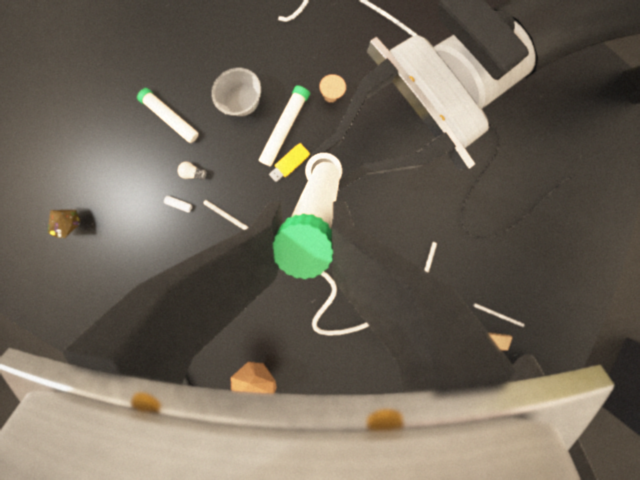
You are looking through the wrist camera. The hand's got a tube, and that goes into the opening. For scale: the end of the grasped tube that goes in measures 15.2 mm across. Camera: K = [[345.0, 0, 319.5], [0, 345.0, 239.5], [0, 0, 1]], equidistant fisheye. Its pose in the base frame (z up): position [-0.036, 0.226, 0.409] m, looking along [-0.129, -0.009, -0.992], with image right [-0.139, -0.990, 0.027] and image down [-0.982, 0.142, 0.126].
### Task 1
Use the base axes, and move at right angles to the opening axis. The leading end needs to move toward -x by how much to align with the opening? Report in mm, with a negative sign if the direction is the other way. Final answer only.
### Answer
-3
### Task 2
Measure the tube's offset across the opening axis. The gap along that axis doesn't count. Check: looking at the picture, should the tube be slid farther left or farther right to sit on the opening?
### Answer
Farther left
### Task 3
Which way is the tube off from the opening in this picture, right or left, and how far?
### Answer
Right, 1 mm
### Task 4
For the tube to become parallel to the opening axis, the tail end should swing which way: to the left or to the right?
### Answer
Right
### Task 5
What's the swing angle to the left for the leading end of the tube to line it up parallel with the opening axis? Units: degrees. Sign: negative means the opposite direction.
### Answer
6
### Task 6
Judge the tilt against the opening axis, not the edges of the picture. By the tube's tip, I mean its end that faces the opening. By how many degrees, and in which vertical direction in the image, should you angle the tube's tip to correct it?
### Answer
19° down
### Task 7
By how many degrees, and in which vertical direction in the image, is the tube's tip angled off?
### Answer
19° up
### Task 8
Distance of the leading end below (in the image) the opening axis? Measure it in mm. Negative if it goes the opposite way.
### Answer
3
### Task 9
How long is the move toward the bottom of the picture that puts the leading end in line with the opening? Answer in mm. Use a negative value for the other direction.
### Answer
-3
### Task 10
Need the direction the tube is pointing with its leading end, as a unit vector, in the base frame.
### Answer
[0.28, -0.16, -0.95]
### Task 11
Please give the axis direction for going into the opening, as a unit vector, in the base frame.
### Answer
[-0.03, -0.02, -1.00]
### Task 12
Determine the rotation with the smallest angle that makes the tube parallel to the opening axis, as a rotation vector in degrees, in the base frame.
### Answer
[8, 18, -1]
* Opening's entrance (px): [323, 170]
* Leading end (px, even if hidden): [326, 174]
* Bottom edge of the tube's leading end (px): [326, 186]
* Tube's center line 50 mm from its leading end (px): [317, 202]
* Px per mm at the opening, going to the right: 1.7
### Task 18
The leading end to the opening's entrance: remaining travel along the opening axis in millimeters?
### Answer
Hard to tell from nearly end-on: about 2 to 24 mm. A side view would help.
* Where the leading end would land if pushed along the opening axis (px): [326, 176]
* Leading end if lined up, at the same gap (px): [324, 169]
